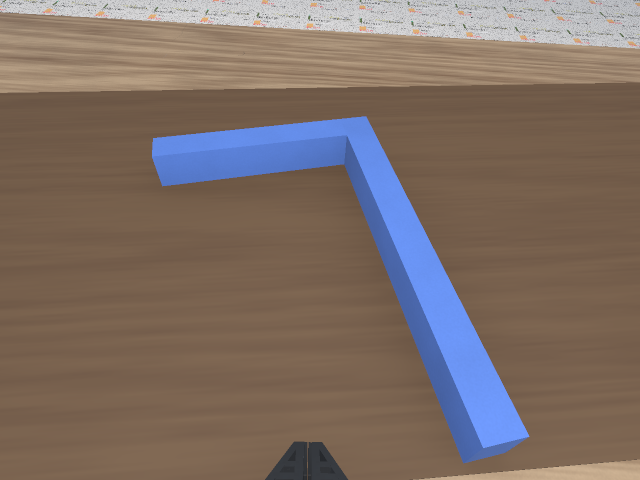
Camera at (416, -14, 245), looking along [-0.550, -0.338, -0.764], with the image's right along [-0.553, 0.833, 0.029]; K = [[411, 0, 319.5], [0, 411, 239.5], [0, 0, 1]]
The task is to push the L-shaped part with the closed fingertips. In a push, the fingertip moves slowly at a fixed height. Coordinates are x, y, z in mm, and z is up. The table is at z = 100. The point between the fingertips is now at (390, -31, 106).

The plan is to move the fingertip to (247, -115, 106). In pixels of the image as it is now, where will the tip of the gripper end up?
(330, 133)

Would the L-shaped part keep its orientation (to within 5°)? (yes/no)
yes

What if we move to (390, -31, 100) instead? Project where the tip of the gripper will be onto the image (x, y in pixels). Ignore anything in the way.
(307, 458)

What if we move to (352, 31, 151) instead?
(635, 419)
